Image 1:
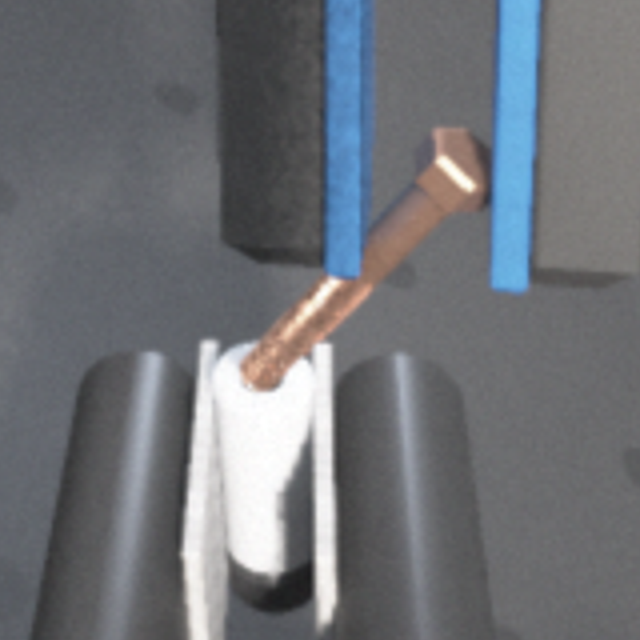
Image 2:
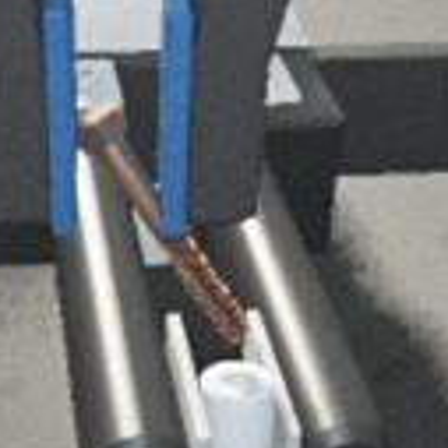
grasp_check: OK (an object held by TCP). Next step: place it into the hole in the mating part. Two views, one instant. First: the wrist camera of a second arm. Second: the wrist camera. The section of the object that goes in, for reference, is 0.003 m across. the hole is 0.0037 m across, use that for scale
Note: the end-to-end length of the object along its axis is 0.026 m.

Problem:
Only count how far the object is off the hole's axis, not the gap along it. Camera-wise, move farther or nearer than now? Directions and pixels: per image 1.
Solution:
Farther
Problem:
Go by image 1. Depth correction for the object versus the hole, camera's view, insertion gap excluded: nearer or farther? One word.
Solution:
farther
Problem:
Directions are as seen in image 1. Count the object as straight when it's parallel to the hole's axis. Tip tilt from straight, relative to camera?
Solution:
10° away from the camera.
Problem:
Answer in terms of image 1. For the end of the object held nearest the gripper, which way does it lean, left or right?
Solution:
right
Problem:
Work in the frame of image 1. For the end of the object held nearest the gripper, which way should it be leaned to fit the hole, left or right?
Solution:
left
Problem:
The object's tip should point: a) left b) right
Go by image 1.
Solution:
b
